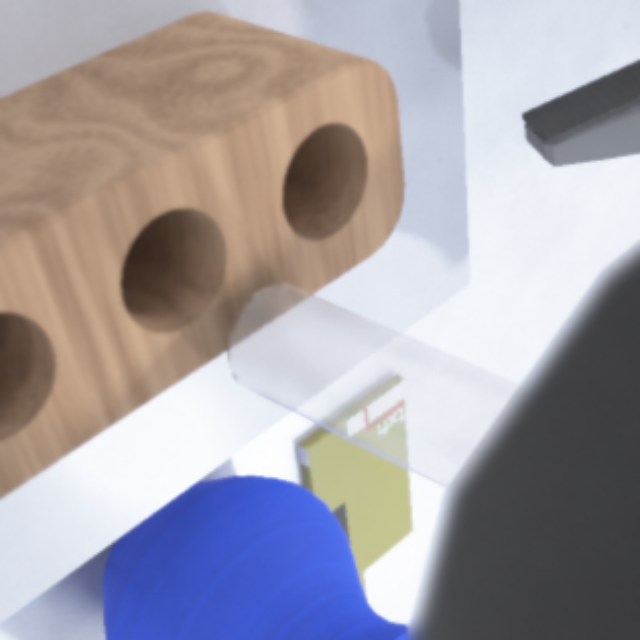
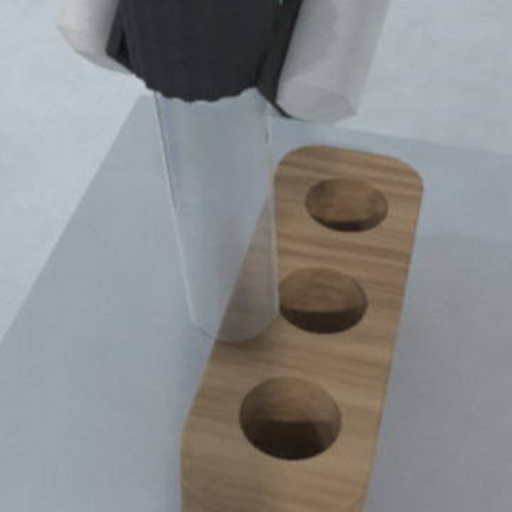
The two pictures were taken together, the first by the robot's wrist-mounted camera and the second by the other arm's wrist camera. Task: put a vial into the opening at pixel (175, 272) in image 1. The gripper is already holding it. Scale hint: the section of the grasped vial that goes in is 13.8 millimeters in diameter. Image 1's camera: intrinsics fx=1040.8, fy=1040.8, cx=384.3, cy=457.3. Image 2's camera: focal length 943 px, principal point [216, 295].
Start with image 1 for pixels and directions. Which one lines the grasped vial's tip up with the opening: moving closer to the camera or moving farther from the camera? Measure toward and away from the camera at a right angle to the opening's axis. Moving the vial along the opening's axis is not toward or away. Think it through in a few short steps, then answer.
Image 1: tip at [261, 334], opening at [175, 272]
Image 2: tip at [234, 308], opening at [321, 299]
Let g be the gap along the axis, d the offset away from image 1's camera, and s the offset downward in image 1
s ≈ 1.6 mm
In image 1 it looks 12.5 mm out along the axis: 0.68 g + 0.74 d - 0.01 s = 12.5
In image 2 it looks -3.1 mm out along the axis: 0.69 g - 0.4 d + 0.61 s = -3.1
Solving: g = 2.5 mm, d = 14.6 mm
=> closer
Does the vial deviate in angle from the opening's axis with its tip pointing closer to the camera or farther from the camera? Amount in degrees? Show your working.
Tip at [261, 334]
30 mm back along its center line: [465, 428]
If it were straight, that would be at [445, 434]
The difference has a component of 16.9 px farther from the camera
At about 4.59 px/mm, that's 16.9 / 4.59 = 3.7 mm
Its back end leans asin(3.7 / 30) = 7° that way, so its tip points closer to the camera
=> closer, 7 degrees
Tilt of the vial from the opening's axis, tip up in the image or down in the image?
down
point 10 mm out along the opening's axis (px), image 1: [232, 302]
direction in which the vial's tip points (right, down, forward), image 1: [-0.81, -0.40, 0.44]
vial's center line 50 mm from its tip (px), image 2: [205, 45]
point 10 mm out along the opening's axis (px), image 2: [327, 255]
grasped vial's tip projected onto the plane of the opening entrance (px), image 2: [234, 319]
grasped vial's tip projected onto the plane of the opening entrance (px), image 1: [248, 326]
